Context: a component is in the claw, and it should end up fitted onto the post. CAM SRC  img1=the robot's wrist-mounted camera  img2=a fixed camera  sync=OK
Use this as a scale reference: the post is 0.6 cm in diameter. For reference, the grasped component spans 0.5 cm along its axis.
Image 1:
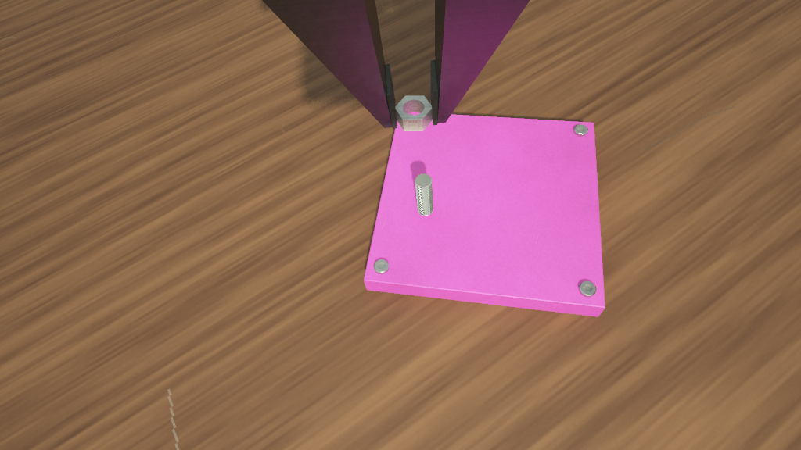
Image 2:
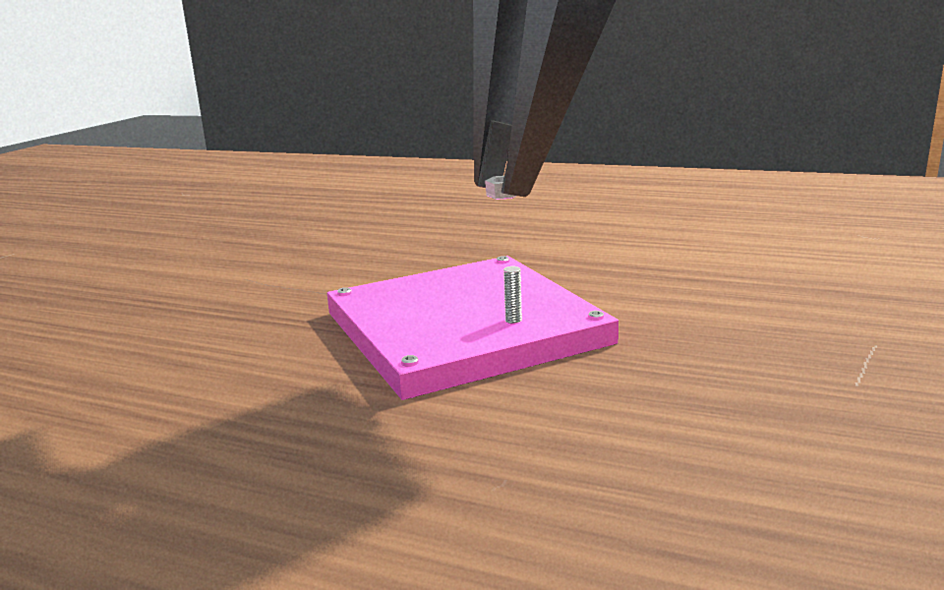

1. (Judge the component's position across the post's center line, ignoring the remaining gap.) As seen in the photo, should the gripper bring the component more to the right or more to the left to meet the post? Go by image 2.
It should bring it more to the right.
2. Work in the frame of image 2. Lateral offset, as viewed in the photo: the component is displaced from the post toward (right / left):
Left
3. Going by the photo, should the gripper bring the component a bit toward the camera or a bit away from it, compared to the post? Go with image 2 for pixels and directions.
A bit away from the camera, 3.3 mm.
